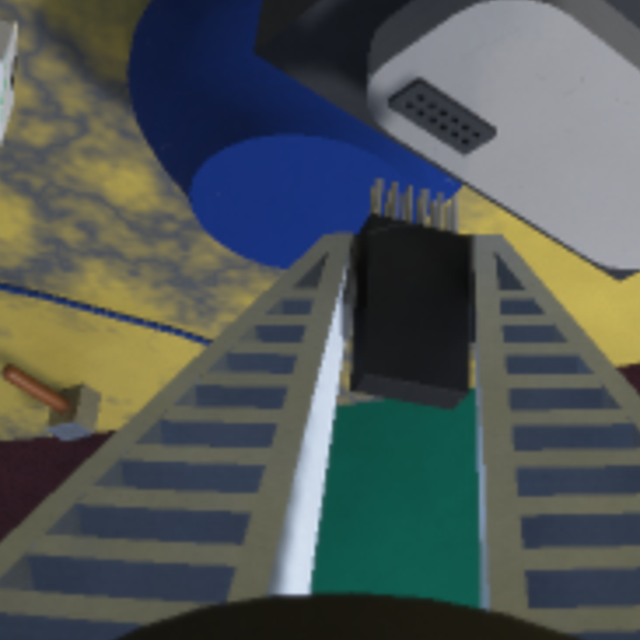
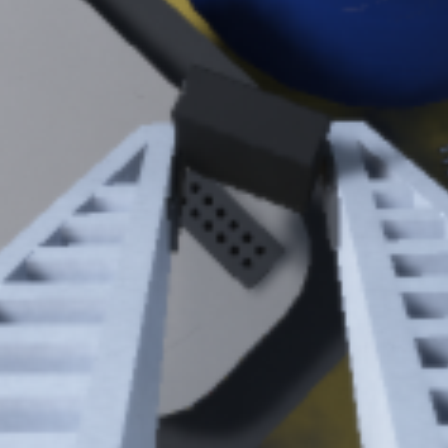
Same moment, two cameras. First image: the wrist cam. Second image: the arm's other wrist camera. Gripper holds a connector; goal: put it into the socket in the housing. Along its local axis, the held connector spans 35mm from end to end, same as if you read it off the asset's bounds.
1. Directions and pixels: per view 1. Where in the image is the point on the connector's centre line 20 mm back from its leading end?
(411, 301)
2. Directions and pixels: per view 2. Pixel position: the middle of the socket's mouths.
(221, 225)
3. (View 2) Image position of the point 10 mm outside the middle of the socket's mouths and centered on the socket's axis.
(220, 215)
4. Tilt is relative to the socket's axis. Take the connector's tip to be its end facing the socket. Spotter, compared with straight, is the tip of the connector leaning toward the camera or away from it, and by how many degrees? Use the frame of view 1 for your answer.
Toward the camera, 2°
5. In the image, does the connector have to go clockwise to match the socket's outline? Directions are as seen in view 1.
Yes.
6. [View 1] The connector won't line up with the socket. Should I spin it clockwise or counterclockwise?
Spin it 22° clockwise.
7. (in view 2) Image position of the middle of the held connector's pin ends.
(252, 182)
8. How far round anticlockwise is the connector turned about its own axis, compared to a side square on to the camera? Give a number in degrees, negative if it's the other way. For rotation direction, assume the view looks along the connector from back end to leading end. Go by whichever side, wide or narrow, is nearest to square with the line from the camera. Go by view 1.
-20
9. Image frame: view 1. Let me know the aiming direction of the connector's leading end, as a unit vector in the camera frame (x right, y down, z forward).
[0.00, -0.79, 0.62]
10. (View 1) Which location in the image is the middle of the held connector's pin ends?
(414, 192)
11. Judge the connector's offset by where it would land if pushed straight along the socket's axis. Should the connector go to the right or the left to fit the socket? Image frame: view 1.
It should go to the right.
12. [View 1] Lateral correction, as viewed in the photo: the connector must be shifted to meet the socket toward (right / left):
Right
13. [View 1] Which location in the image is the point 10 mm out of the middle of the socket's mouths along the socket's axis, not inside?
(441, 168)
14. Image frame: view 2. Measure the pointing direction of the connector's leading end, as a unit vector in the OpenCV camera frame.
[-0.04, 0.23, 0.97]
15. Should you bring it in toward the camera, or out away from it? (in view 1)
In toward the camera
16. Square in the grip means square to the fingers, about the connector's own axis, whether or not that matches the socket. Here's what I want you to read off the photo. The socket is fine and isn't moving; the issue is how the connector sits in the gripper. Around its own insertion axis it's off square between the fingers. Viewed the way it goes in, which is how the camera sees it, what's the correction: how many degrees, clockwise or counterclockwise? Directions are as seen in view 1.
23 degrees counterclockwise
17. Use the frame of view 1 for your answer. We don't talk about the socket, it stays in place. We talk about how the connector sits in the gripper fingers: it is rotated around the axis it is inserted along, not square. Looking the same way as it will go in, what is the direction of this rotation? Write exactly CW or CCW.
CW
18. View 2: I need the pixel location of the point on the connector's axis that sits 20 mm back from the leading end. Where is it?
(252, 148)
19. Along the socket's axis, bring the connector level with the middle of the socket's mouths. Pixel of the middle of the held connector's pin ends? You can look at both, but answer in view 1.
(416, 136)
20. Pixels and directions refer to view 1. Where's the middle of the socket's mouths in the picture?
(442, 120)
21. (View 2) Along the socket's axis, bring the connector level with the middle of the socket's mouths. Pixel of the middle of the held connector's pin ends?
(252, 197)
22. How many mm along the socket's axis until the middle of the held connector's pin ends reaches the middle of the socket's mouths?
11.8 mm
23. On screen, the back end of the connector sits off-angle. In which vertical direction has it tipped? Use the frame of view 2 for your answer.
Up
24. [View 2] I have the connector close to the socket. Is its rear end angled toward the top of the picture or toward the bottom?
Top
